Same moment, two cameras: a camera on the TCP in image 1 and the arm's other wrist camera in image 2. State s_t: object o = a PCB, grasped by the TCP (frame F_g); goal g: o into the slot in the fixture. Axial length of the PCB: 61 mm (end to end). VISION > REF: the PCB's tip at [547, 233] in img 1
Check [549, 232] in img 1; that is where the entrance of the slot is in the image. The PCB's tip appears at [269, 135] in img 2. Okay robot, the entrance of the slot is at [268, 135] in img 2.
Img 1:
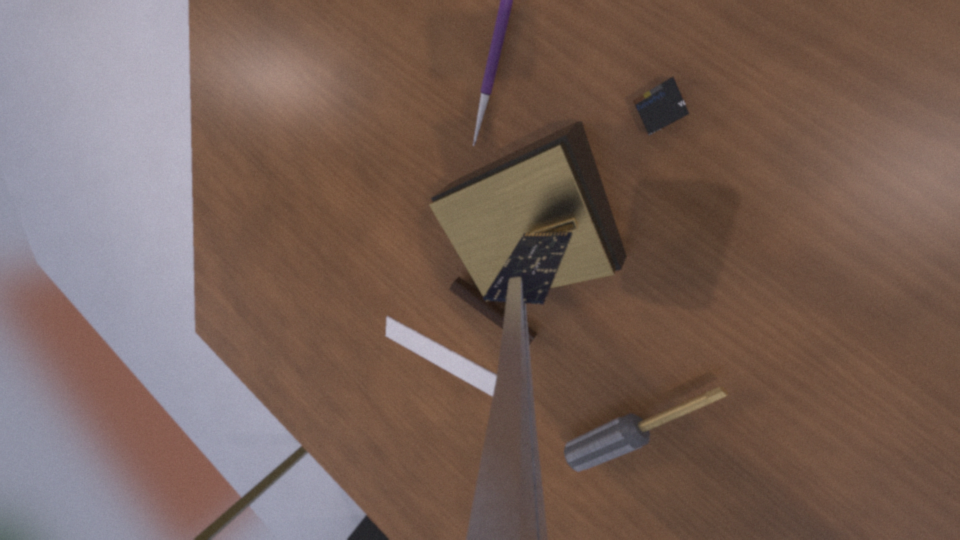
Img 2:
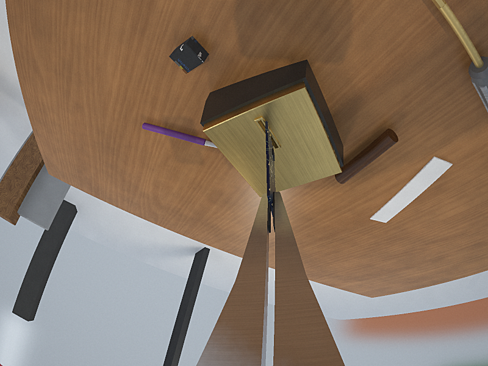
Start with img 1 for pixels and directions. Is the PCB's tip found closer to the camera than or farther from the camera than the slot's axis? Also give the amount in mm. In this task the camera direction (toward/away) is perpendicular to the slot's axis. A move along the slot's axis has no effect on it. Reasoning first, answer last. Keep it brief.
Img 1: tip at [547, 233], slot at [549, 232]
Img 2: tip at [269, 135], slot at [268, 135]
Let g be the gap along the axis, d the offset away from img 1's camera, and s the offset to the right in img 1
s ≈ -0.4 mm
In img 1 it looks 0.9 mm out along the axis: 0.51 g + 0.86 d = 0.9
In img 2 it looks 0.8 mm across the axis (right is positive): 0.91 d + 0.41 s = 0.8
Solving: g = 0.0 mm, d = 1.1 mm
So: farther, 1.1 mm
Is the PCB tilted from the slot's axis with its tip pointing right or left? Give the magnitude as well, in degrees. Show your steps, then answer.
Tip at [547, 233]
30 mm back along its center line: [532, 262]
If it were straight, that would be at [532, 262]
The difference has a component of 0.0 px right
At about 2.08 px/mm, that's 0.0 / 2.08 = 0.0 mm
Its tail end leans asin(0.0 / 30) = 0° that way
So: 0°
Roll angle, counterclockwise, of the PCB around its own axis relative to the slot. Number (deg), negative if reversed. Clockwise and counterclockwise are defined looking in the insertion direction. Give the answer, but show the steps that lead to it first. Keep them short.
Across its tip, its midline runs from [524, 234] to [572, 233]
Matched to the slot, that would run from [526, 240] to [570, 226]
So it's rolled about 17° clockwise
So: -17
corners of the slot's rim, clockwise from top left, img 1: [525, 237], [572, 222], [574, 227], [527, 241]
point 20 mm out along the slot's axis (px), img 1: [539, 250]
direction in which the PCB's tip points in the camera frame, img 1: [0.39, -0.54, 0.75]
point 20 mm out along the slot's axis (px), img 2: [269, 155]
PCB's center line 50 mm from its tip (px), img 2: [271, 194]
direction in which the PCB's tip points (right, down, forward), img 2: [0.04, -0.78, 0.63]
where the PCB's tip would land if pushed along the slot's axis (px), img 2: [269, 135]
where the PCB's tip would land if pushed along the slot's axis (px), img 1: [547, 233]
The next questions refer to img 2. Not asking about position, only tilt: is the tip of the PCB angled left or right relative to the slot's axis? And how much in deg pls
0°
